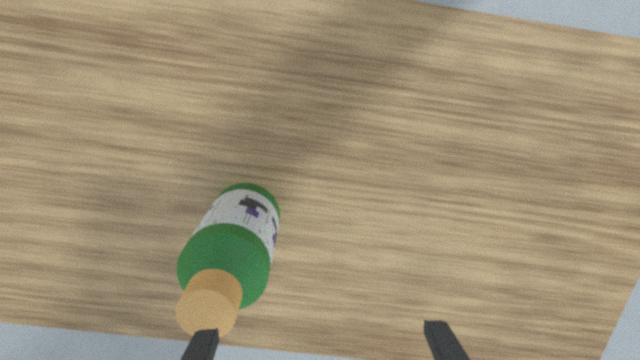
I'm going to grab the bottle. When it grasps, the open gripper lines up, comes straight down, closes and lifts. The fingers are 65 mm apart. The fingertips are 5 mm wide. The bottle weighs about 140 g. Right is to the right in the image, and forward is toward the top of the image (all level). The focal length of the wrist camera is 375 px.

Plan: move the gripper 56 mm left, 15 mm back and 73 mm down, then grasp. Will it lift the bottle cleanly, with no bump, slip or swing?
No.
